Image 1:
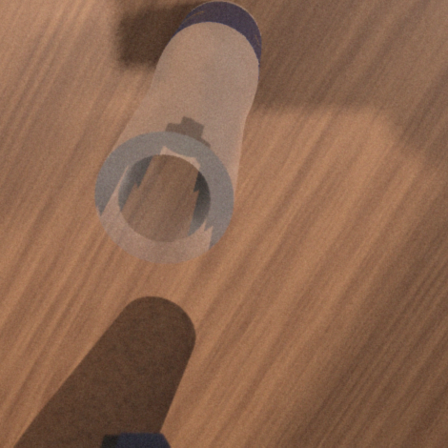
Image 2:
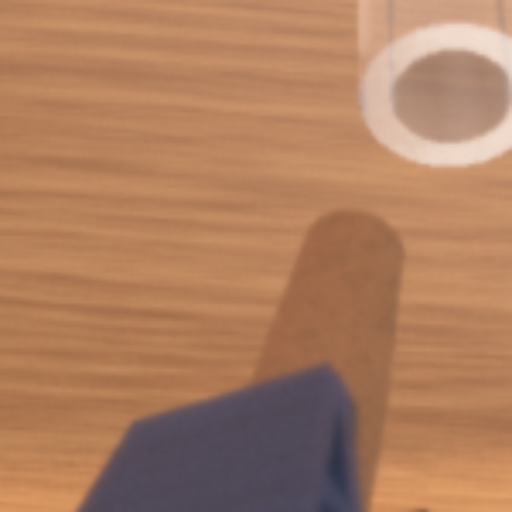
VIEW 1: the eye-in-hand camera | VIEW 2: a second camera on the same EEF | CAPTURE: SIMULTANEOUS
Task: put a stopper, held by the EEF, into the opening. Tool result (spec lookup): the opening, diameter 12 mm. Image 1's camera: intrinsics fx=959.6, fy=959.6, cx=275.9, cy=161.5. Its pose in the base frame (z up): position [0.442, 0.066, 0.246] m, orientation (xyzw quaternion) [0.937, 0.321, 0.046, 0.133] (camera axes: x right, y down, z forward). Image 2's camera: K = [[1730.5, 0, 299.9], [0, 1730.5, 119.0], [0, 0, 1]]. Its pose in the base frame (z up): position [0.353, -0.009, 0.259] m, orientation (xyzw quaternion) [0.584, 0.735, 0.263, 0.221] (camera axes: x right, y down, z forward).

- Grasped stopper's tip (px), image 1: (156, 332)
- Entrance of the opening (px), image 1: (164, 199)
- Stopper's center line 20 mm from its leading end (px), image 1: (94, 437)
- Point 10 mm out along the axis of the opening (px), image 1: (154, 225)
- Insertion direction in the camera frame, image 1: [0.00, -0.28, 0.96]
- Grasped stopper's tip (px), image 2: (353, 250)
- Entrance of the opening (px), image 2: (452, 97)
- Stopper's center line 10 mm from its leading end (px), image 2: (337, 317)
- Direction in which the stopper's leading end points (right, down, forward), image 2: [0.17, -0.53, 0.83]
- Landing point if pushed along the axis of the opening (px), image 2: (352, 136)
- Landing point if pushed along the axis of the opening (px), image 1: (171, 276)
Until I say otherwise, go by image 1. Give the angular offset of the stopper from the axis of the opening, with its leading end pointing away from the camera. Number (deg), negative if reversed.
-8
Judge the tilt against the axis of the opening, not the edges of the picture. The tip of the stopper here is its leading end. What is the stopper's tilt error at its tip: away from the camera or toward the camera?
The tip is off by 8° toward the camera.
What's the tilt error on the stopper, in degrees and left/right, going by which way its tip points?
9° right
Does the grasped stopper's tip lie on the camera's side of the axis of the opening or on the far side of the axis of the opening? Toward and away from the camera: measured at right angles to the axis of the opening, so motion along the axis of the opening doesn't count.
Far side
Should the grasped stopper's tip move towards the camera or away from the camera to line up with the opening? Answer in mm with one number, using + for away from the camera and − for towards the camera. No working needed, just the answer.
-10
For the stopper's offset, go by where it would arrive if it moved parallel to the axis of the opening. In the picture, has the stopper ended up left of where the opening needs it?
No
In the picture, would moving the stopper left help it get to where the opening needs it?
Yes
